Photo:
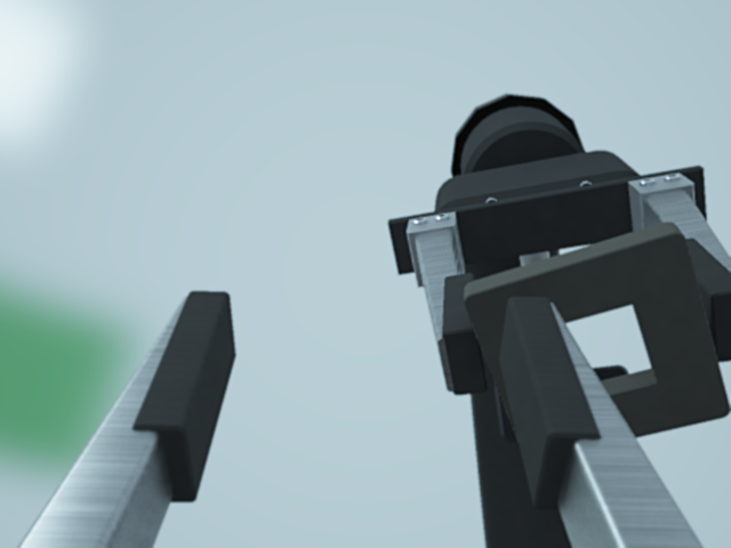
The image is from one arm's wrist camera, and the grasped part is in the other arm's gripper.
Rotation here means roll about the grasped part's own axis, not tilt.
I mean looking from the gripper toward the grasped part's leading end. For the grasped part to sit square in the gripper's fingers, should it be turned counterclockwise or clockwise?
Counterclockwise
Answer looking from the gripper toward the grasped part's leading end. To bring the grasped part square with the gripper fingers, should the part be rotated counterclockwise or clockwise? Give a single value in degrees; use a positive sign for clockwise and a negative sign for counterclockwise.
-10
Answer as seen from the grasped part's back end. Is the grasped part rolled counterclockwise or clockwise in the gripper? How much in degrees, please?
Clockwise, 10°
